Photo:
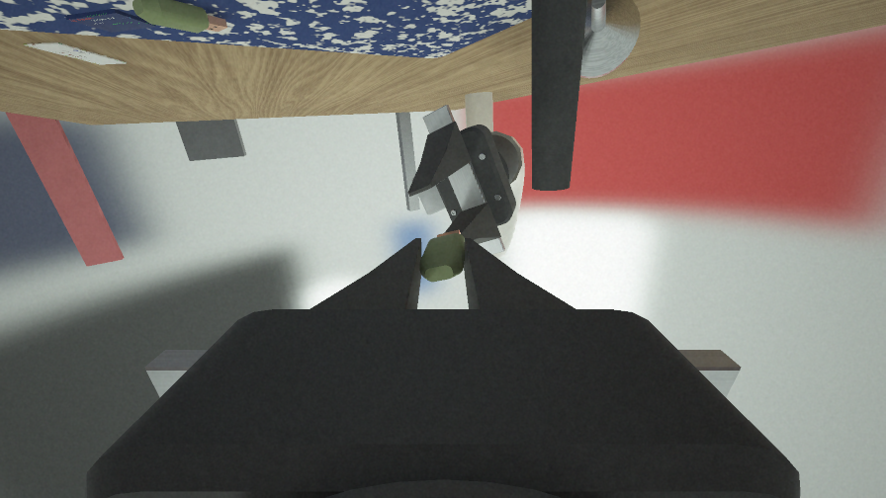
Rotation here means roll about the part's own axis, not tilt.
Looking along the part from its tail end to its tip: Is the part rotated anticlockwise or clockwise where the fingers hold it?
anticlockwise
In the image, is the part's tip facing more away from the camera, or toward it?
away
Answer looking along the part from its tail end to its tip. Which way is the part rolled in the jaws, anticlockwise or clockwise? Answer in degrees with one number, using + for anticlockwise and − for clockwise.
16
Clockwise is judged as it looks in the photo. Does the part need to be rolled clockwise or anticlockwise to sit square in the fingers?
clockwise
